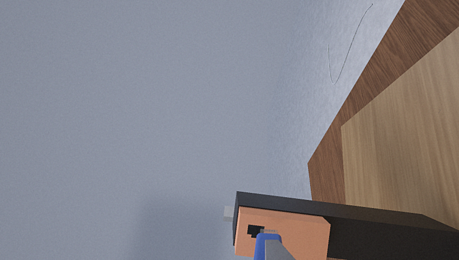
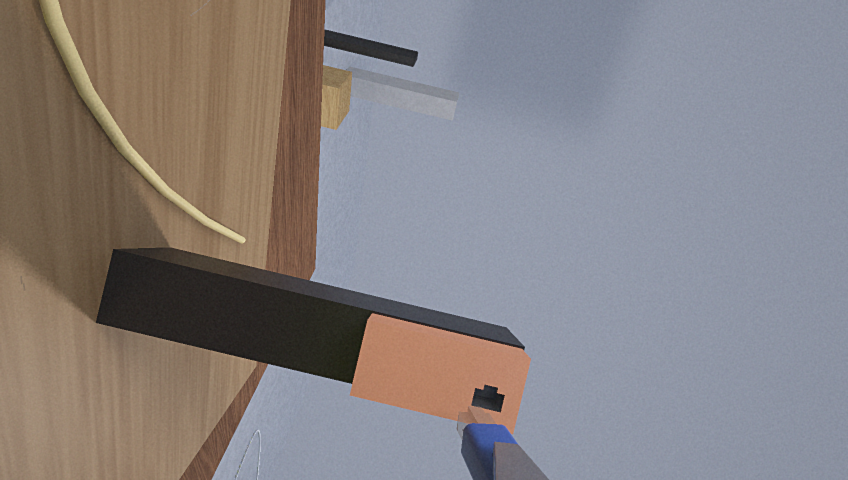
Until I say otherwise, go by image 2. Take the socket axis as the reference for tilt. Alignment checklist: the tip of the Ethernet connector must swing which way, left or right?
right
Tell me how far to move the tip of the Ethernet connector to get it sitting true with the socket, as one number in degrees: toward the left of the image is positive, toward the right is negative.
-7°
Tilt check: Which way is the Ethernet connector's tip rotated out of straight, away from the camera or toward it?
The tip is rotated 6° toward the camera.
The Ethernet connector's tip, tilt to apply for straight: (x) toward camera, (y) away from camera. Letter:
y
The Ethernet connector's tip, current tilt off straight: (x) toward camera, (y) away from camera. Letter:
x
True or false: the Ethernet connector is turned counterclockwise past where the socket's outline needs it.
True
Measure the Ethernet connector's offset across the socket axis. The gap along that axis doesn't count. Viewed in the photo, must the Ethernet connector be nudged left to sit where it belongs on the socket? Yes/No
No
